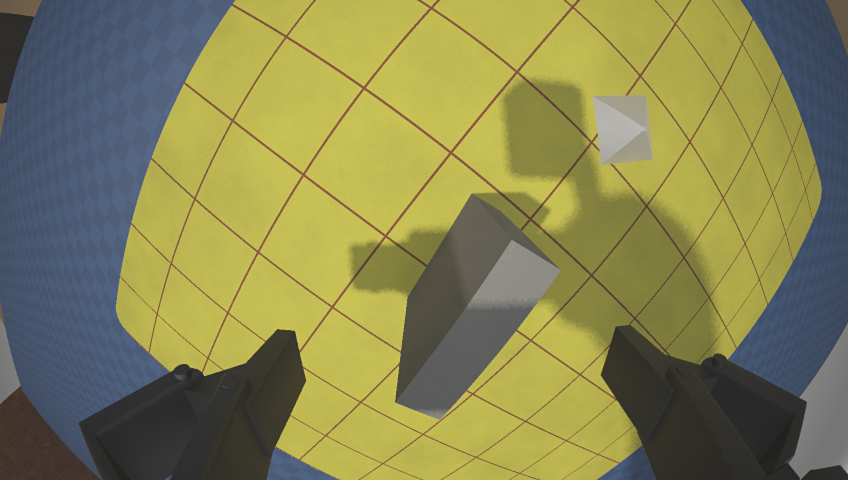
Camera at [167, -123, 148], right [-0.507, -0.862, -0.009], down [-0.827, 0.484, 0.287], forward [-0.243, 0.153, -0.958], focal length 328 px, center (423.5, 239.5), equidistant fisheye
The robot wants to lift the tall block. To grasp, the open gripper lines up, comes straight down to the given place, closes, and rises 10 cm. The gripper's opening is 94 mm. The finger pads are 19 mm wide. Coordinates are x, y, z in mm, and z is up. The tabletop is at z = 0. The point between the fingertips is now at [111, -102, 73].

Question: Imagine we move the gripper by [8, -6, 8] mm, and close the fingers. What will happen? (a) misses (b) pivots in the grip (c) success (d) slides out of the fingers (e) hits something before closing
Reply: a

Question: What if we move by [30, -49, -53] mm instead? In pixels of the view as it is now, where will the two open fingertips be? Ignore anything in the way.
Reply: [399, 165] and [618, 174]

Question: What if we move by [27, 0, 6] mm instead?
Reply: [232, 292] and [595, 296]

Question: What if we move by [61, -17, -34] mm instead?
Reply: [273, 144] and [547, 142]

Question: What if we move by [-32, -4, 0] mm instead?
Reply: [373, 420] and [632, 399]

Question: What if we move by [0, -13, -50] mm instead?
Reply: [365, 273] and [580, 271]

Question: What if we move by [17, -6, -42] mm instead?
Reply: [322, 254] and [561, 254]

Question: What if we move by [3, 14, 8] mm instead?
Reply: [254, 380] and [575, 385]

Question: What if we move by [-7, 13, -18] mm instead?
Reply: [303, 356] and [560, 356]
